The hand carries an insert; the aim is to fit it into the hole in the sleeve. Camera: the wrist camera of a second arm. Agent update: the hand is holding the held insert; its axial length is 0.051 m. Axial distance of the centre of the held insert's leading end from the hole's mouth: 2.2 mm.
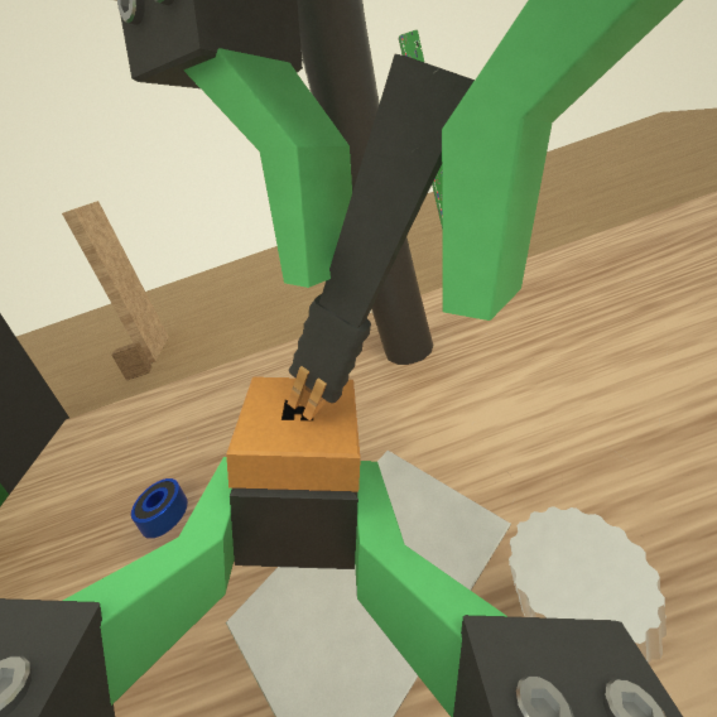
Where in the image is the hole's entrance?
[298, 410]
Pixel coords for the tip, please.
[306, 403]
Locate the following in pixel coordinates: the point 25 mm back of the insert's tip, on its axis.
[354, 281]
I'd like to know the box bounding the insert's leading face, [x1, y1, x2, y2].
[287, 388, 325, 419]
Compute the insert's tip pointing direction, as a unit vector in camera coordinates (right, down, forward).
[-0.27, 0.81, 0.52]
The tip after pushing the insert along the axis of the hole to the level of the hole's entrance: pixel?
[306, 415]
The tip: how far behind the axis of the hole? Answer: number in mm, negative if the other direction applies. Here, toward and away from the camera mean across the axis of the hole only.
-1.3
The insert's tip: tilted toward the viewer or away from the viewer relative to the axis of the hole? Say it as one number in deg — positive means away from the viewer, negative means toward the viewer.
+16.0
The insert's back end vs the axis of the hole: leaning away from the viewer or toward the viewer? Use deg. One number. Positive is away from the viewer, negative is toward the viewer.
-16.0
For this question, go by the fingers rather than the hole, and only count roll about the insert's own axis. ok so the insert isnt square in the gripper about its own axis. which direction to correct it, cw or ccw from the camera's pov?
cw
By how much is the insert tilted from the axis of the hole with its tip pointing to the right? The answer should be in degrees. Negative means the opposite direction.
-14.0
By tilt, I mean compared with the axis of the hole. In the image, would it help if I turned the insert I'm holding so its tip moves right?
Yes
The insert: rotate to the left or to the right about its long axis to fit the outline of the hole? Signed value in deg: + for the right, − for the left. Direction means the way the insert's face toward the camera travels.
+29.3
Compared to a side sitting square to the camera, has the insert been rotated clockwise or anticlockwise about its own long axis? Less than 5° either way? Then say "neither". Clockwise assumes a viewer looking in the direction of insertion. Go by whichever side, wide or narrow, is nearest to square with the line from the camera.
Clockwise
